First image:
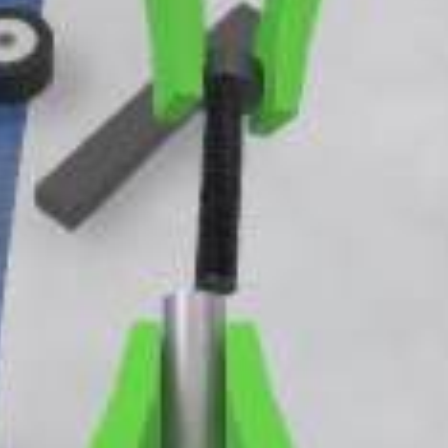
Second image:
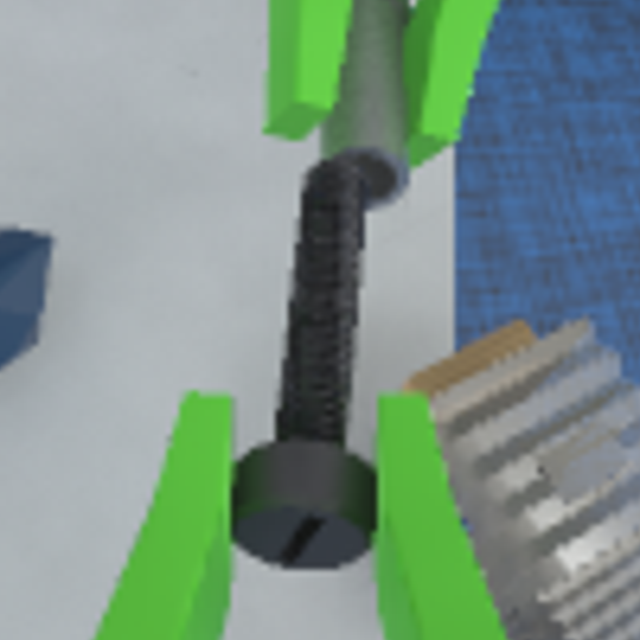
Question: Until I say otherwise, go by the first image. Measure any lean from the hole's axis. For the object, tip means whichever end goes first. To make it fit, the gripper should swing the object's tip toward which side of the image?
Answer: Right
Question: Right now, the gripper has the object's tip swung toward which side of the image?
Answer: Left
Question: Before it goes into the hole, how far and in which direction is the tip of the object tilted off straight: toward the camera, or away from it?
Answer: 4° toward the camera
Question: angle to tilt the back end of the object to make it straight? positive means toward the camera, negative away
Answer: +4°
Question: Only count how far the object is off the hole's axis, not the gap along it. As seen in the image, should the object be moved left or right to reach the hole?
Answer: Left
